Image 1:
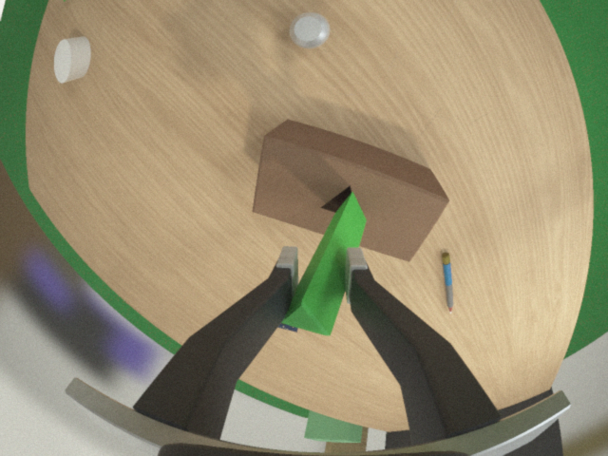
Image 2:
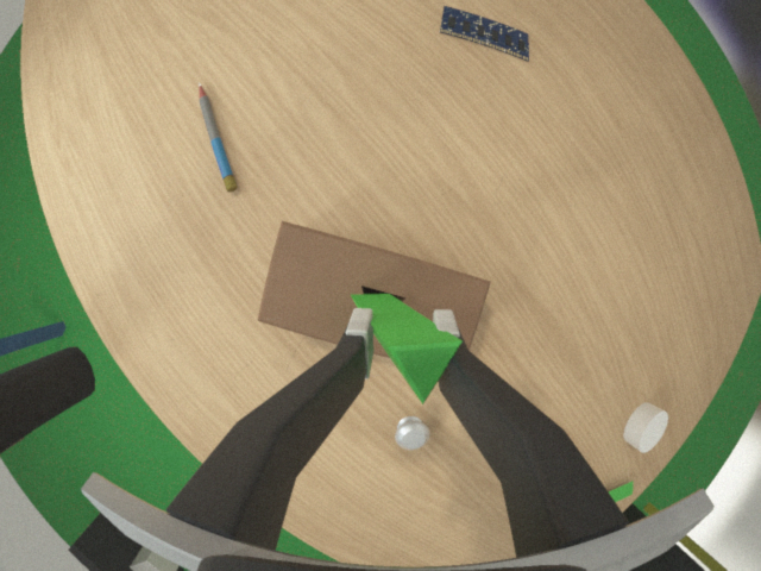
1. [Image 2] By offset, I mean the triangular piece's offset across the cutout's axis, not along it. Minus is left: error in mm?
-5.8 mm

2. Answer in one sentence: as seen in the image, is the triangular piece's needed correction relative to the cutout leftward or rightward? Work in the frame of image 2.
Its needed correction is rightward.

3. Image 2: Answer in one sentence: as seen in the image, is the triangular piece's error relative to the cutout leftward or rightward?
Its error is leftward.

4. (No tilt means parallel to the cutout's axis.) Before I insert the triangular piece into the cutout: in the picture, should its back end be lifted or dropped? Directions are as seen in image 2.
Lifted

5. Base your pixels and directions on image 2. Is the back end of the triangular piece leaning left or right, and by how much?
Right, 9°

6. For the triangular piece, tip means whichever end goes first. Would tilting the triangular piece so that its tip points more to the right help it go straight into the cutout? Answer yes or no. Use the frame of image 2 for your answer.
yes

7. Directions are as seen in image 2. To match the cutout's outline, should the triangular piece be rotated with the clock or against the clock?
with

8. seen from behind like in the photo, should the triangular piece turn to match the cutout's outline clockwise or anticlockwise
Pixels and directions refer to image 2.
clockwise
